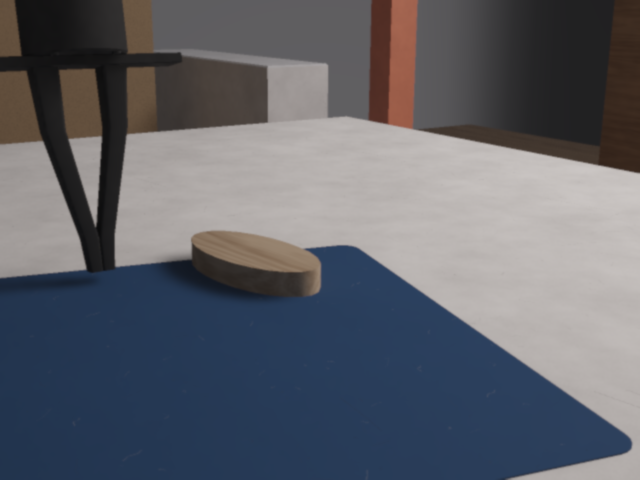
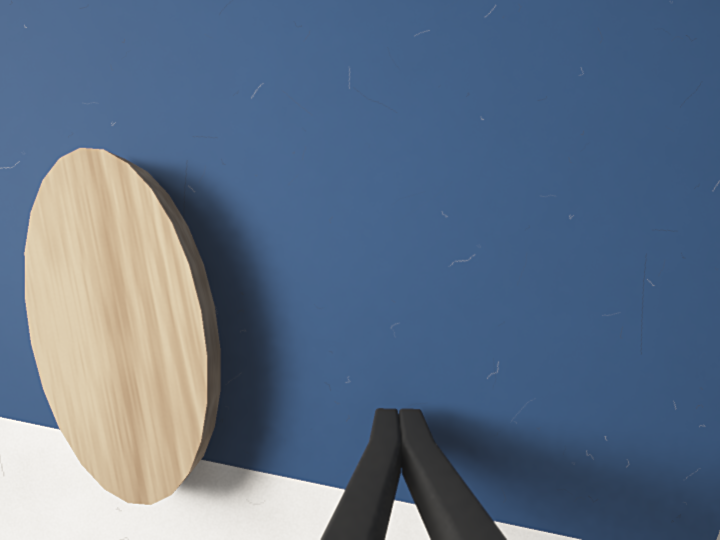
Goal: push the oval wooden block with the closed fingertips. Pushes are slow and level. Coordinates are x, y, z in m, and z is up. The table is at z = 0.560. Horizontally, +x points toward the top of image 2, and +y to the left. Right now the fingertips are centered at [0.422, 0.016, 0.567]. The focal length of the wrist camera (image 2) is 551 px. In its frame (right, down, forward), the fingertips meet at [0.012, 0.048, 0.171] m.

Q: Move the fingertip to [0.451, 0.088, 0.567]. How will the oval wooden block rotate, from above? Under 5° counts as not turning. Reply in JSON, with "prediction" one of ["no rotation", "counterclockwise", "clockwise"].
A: {"prediction": "no rotation"}
